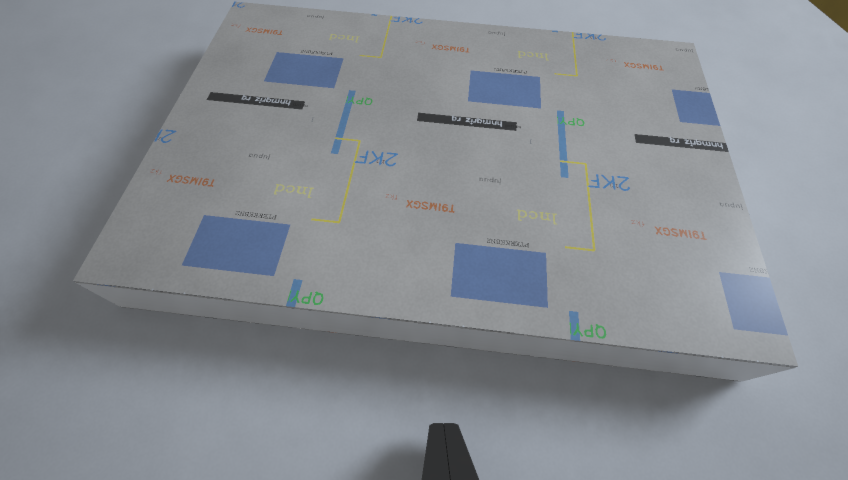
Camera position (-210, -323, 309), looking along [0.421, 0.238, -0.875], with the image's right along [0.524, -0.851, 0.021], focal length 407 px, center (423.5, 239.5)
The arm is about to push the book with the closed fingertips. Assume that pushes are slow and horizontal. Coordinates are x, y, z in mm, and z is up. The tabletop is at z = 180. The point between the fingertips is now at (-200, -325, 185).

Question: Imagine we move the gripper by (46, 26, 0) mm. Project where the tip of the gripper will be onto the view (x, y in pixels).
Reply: (445, 261)

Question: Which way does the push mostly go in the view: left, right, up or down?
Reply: up

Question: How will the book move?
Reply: It slides along with almost no turn.
